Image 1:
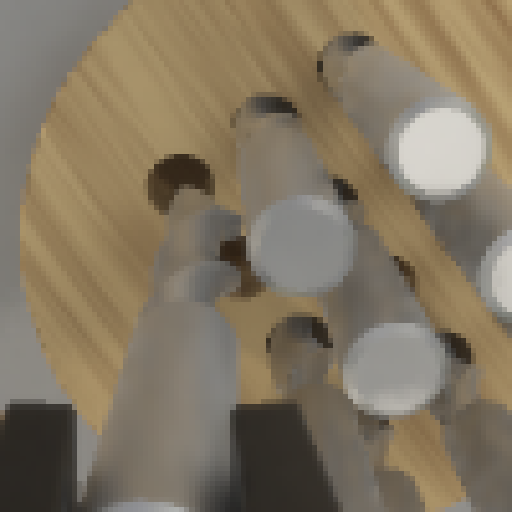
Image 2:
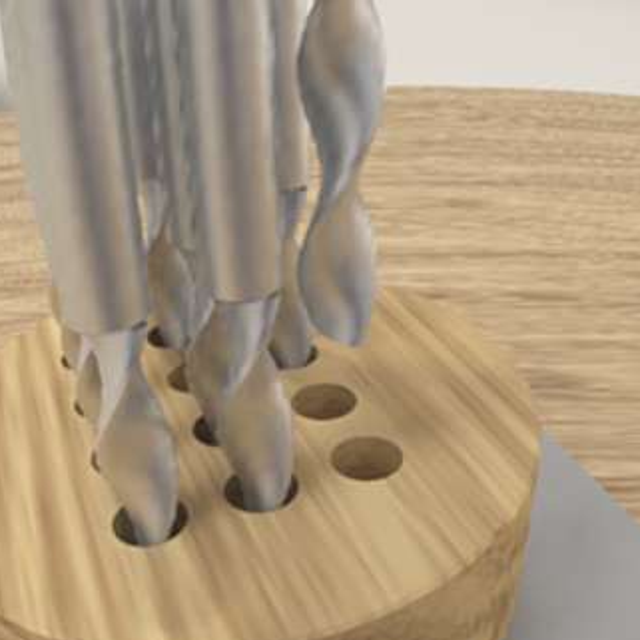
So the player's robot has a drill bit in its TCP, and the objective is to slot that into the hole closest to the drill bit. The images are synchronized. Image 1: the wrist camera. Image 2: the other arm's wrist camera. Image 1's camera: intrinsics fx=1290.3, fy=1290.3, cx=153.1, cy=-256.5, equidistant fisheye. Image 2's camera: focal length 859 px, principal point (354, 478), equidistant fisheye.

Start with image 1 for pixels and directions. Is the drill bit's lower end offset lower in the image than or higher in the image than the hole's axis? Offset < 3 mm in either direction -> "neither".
neither
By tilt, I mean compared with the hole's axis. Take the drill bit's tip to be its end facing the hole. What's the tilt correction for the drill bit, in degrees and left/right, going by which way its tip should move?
2° left
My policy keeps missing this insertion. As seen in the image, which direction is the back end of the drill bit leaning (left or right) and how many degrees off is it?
Left, 2 degrees
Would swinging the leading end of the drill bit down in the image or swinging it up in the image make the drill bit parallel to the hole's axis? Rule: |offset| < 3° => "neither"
neither
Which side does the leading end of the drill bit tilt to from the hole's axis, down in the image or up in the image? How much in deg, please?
1° up
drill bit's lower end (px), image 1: (206, 214)
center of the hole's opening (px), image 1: (180, 186)
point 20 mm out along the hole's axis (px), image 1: (178, 210)
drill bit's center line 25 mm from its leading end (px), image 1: (200, 253)
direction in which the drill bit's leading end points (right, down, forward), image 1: [0.08, 0.13, 0.99]
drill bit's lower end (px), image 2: (336, 329)
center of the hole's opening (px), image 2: (366, 458)
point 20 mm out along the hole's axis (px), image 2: (366, 357)
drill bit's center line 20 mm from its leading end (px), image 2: (338, 209)
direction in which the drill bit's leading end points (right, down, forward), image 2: [-0.03, 0.78, 0.63]
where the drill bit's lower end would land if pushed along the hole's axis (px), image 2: (339, 456)
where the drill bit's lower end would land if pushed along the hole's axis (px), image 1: (206, 185)
